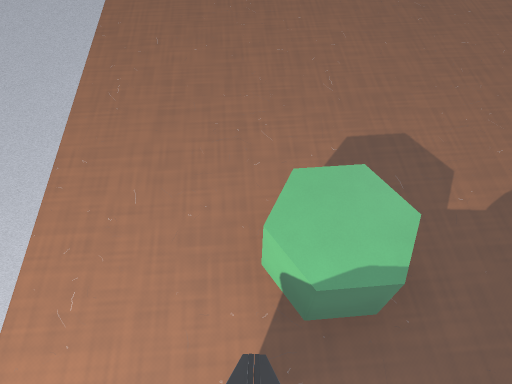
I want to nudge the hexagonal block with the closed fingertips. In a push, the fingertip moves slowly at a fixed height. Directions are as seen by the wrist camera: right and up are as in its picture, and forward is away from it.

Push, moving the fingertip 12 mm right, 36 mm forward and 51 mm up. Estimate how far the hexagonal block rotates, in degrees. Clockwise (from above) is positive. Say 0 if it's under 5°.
17
